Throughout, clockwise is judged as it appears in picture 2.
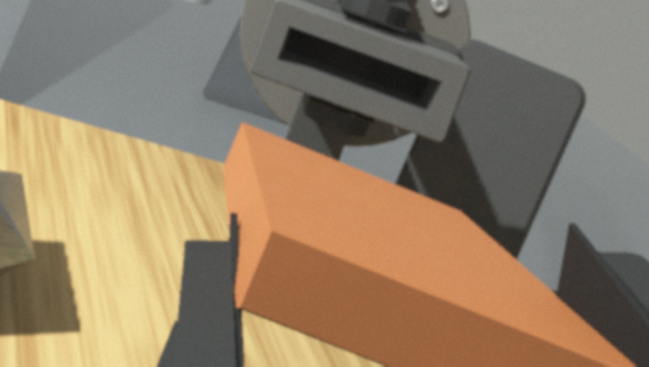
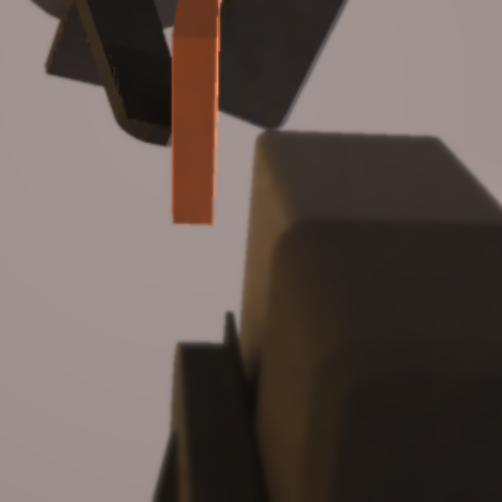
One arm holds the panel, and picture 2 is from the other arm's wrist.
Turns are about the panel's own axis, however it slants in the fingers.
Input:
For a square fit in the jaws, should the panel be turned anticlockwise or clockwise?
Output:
clockwise
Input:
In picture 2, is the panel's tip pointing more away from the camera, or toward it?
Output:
toward
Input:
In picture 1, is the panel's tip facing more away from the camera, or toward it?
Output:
away
